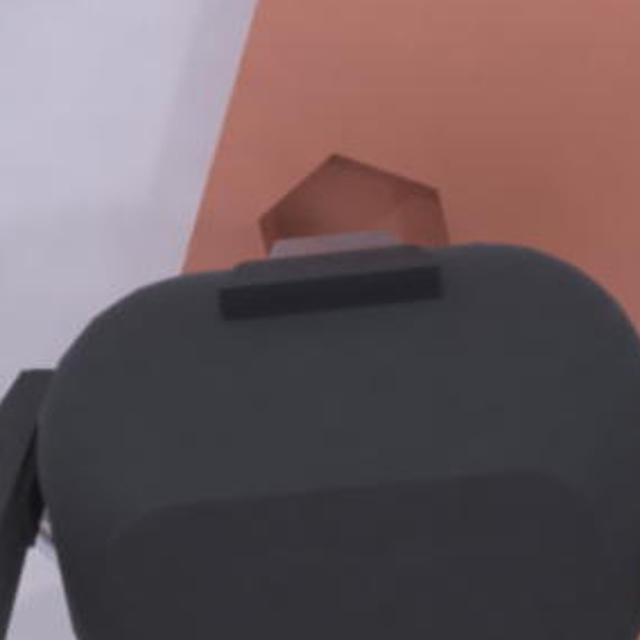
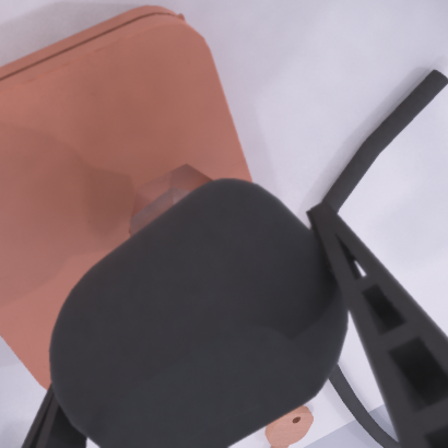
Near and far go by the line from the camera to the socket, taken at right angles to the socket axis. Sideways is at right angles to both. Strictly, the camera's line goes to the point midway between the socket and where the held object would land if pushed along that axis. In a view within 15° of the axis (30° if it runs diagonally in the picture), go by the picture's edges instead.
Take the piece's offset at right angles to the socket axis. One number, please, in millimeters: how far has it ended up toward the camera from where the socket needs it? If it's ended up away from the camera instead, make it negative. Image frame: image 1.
-3.3 mm
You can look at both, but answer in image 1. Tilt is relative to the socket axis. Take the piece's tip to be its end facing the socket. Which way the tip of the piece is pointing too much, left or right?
It points too much to the left.
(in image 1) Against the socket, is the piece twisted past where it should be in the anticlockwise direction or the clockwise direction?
anticlockwise
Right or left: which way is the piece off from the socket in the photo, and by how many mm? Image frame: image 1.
Right, 1.6 mm
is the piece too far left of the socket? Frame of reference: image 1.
no
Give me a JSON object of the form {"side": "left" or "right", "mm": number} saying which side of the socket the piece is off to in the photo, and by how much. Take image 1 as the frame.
{"side": "right", "mm": 1.6}
